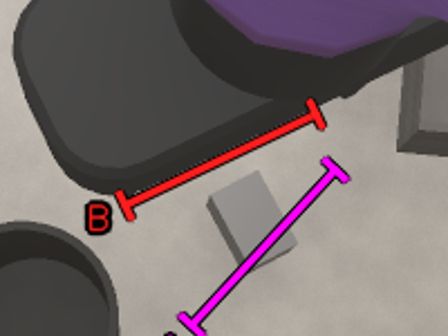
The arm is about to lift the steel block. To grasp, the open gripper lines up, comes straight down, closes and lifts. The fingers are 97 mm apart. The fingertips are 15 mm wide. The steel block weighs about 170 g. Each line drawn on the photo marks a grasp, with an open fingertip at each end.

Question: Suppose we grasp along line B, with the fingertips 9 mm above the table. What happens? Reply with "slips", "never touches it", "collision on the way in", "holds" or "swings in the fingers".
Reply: never touches it
